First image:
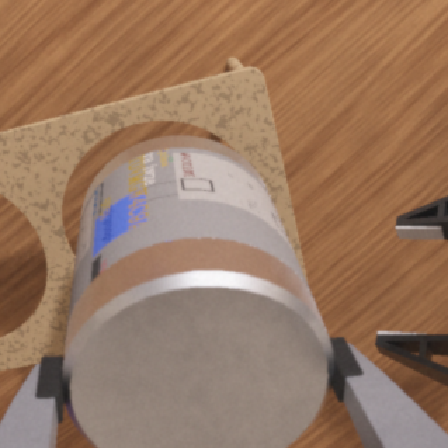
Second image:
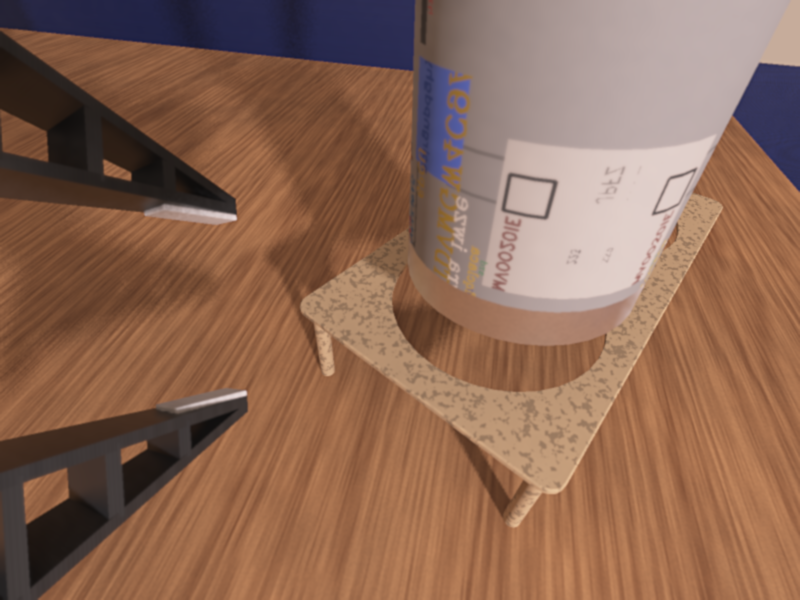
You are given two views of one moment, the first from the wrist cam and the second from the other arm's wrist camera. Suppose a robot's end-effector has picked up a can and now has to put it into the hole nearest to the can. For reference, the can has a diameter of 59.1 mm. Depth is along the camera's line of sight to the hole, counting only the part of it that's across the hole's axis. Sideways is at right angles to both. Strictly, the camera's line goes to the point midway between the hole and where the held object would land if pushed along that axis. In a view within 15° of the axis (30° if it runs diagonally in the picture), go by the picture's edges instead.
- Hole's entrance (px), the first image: [161, 216]
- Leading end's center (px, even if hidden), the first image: [176, 222]
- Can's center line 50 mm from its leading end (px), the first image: [189, 314]
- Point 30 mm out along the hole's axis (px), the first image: [166, 255]
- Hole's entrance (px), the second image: [496, 301]
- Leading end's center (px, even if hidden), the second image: [515, 270]
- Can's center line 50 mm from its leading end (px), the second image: [565, 66]
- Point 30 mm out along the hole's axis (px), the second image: [519, 222]
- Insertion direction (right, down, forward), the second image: [-0.03, 0.71, 0.71]
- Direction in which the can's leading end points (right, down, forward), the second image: [0.00, 0.75, 0.66]
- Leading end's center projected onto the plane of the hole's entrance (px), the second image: [501, 317]
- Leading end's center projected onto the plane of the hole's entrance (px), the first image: [172, 199]
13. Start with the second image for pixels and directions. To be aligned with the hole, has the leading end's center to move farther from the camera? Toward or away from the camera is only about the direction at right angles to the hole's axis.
Yes
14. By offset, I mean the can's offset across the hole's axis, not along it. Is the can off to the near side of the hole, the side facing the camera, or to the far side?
near
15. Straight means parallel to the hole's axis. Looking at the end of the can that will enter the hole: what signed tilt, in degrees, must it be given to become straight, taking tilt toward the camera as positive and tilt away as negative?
-3°
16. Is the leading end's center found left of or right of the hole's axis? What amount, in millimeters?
Right, 2.7 mm
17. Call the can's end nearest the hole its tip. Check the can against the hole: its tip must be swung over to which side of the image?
Left
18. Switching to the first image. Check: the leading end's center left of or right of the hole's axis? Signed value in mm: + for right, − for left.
4.7
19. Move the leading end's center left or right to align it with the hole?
Left
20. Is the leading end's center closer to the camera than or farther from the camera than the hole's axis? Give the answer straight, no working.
Closer
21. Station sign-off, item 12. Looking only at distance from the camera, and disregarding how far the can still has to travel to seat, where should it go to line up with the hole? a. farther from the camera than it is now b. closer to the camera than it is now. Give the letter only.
a
